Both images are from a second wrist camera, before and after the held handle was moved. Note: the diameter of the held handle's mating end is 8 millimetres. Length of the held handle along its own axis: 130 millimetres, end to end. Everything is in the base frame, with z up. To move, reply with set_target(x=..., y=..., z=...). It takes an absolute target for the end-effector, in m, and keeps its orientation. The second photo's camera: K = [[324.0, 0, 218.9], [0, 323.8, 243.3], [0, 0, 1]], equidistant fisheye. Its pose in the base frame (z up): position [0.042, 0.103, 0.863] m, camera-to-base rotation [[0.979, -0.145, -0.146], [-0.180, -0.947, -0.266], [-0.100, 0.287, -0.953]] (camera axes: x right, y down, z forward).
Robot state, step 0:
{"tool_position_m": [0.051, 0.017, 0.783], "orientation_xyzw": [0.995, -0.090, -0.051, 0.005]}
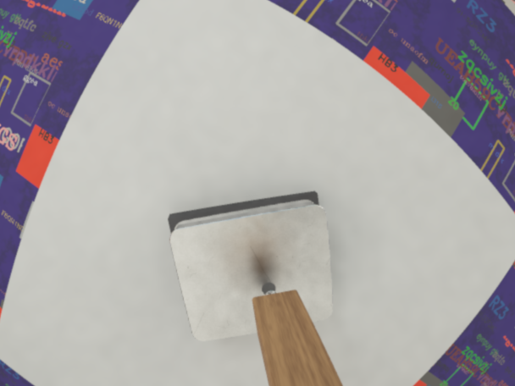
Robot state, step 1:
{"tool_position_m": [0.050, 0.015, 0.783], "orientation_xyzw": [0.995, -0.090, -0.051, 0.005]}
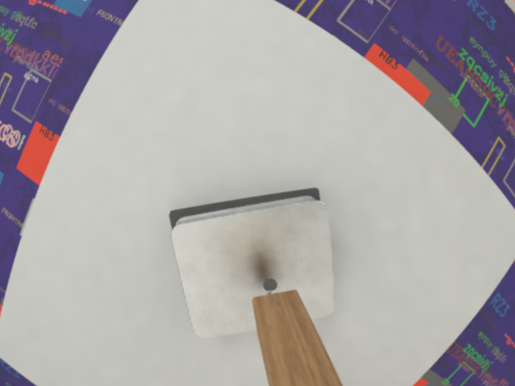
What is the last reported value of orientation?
[0.995, -0.090, -0.051, 0.005]

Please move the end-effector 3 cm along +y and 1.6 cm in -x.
set_target(x=0.034, y=0.045, z=0.783)

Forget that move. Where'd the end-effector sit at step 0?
[0.051, 0.017, 0.783]
